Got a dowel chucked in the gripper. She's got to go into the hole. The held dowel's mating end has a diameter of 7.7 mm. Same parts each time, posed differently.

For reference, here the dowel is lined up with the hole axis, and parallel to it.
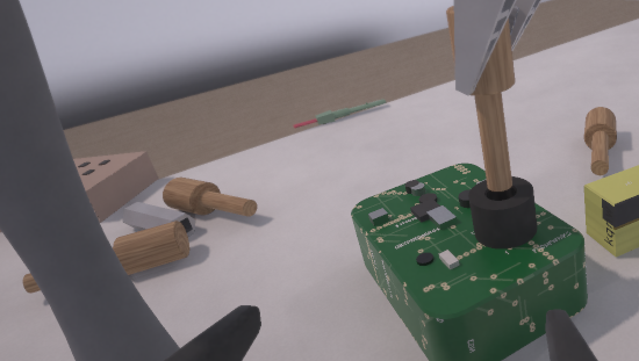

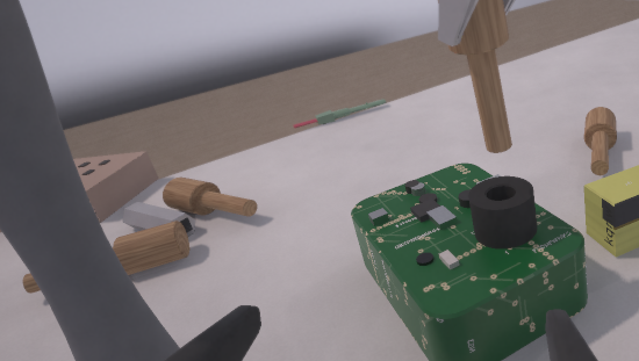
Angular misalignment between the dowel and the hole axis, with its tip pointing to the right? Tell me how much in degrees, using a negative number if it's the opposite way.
3.3
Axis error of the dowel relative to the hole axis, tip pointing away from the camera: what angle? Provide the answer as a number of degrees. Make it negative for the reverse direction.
6.0
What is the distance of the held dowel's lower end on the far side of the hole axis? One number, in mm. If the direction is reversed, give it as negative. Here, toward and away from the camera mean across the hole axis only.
-0.7
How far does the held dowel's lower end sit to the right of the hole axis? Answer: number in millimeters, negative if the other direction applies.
1.3
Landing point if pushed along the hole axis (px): (505, 192)
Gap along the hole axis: 15.9 mm

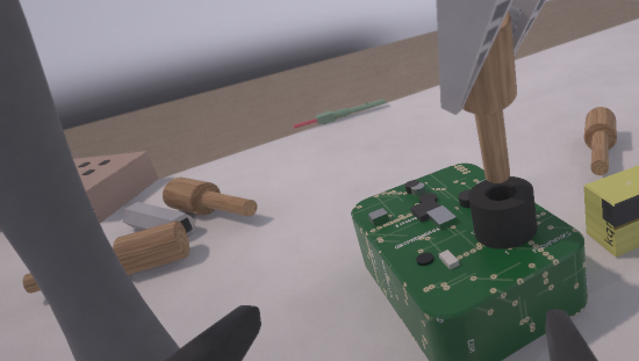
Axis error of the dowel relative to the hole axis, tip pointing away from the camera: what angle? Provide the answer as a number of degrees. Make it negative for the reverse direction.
21.8
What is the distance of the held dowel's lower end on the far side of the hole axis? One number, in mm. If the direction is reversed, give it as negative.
0.4
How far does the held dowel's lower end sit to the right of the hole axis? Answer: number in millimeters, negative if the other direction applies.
-0.2
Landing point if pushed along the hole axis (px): (499, 191)
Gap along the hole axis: 6.3 mm

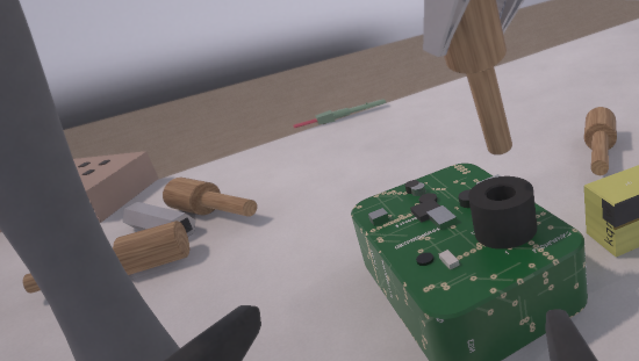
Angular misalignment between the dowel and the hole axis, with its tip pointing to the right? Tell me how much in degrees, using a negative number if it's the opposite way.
5.7
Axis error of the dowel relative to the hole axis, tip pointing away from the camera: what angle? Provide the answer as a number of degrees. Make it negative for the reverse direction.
16.2
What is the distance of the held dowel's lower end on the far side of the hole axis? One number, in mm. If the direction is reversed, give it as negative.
3.0
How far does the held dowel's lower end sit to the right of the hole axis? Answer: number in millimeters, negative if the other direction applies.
1.5
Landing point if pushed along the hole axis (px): (505, 186)
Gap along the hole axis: 14.1 mm

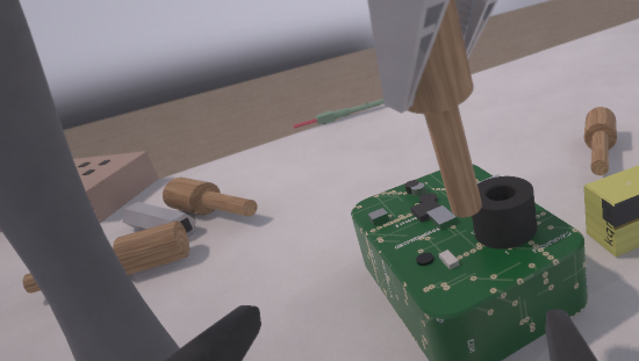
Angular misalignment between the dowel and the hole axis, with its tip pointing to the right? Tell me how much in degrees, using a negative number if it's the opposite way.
3.7
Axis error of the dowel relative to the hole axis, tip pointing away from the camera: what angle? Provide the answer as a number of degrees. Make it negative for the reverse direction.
8.6
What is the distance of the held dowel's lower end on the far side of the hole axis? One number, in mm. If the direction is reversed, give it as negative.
-25.8
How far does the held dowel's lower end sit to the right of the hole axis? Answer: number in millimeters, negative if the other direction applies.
-9.9
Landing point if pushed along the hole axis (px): (473, 246)
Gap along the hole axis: 12.2 mm
